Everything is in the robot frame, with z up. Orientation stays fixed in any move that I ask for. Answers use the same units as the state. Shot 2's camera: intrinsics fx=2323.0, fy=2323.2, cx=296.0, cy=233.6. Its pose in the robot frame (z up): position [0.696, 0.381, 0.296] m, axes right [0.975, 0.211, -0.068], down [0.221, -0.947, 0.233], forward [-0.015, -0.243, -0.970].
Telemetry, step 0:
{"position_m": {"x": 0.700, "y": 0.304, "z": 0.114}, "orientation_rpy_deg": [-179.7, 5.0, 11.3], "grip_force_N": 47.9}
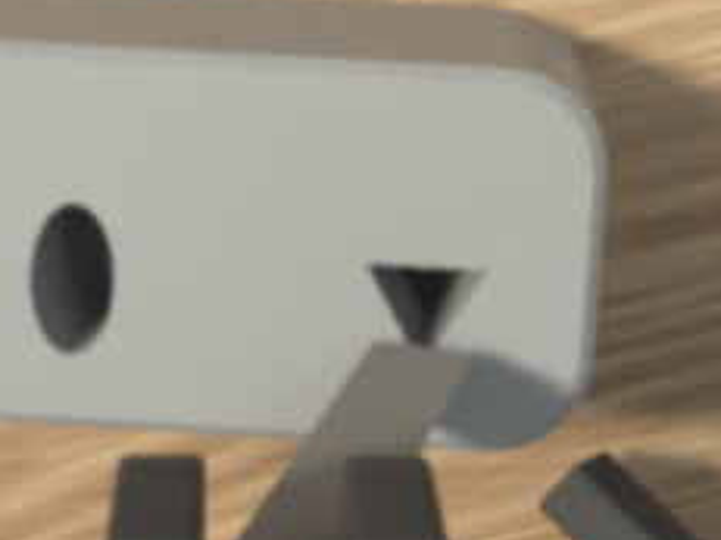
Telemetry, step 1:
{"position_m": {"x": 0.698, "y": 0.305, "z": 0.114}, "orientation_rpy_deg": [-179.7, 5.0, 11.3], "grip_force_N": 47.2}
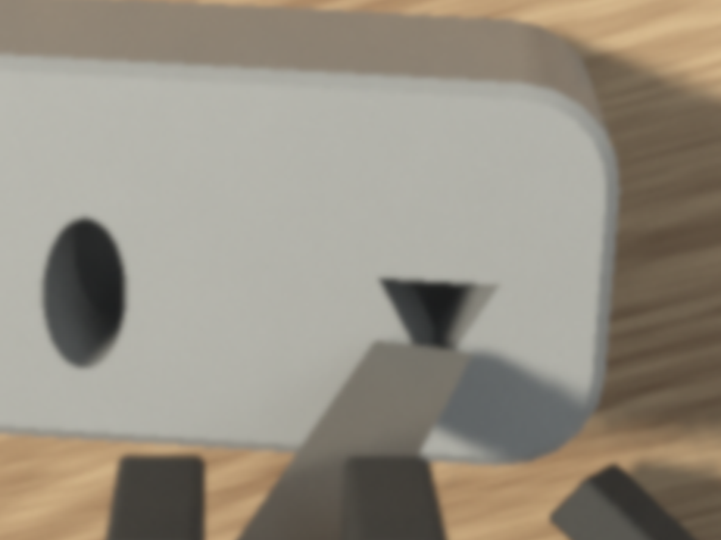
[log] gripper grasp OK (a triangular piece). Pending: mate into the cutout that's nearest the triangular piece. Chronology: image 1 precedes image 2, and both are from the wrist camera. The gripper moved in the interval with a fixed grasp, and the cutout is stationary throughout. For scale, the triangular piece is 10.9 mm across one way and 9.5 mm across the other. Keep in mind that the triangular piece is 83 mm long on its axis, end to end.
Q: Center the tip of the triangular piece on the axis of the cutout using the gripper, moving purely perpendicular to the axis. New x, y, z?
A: {"x": 0.698, "y": 0.311, "z": 0.114}

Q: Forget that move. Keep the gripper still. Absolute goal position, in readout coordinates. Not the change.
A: {"x": 0.698, "y": 0.305, "z": 0.114}

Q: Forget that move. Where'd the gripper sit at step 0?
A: {"x": 0.700, "y": 0.304, "z": 0.114}
